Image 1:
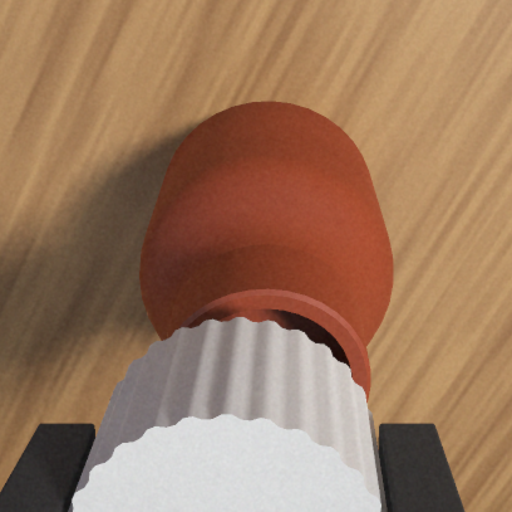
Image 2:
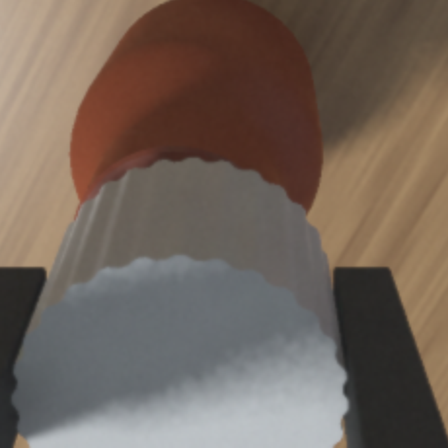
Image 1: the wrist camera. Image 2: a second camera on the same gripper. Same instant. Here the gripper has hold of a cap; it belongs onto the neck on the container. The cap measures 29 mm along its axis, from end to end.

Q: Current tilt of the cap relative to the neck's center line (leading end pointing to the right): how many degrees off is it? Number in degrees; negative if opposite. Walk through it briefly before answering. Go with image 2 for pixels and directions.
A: Leading end at [192, 282]
20 mm back along its center line: [184, 361]
If it were straight, that would be at [181, 353]
The difference has a component of 4.9 px to the right
At about 6.52 px/mm, that's 4.9 / 6.52 = 0.8 mm
Its rear end leans asin(0.8 / 20) = 2° that way, so its leading end points to the left
Answer: -2
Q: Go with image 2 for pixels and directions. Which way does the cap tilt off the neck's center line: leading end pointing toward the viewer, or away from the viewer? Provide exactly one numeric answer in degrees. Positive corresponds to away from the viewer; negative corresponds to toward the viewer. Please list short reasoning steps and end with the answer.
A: If it were straight, the cap would be seen about 31° from end-on
It's seen about 35° from end-on
Its rear end leans 35 - 31 = 4° away from the viewer, so its leading end points toward the viewer
Answer: -4
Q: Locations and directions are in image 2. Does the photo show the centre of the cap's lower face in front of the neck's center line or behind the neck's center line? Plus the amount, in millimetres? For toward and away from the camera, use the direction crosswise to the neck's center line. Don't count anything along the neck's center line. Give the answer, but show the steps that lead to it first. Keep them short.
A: Image 2: leading end at [192, 282], neck at [176, 248]
Image 1: leading end at [239, 440], neck at [265, 385]
Let g be the gap along the axis, d the offset away from image 2's camera, and s the offset to the right in image 2
s ≈ 4.2 mm
In image 2 it looks 5.0 mm out along the axis: 0.49 g + 0.87 d - 0.02 s = 5.0
In image 1 it looks 9.4 mm out along the axis: 0.58 g - 0.8 d - 0.13 s = 9.4
Solving: g = 14.2 mm, d = -2.1 mm
Answer: in front, 2.1 mm
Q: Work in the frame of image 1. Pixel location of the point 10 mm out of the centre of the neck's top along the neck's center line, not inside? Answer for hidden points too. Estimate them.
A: [265, 418]
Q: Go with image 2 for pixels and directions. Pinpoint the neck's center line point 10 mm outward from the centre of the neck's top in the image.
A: [170, 275]
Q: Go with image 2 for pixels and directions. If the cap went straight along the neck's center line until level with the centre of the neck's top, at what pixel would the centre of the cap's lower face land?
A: [199, 241]
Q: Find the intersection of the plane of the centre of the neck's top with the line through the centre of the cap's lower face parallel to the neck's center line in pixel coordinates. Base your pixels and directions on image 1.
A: [242, 391]
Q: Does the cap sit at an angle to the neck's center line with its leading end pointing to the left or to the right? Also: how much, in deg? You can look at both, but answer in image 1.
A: right, 2 degrees
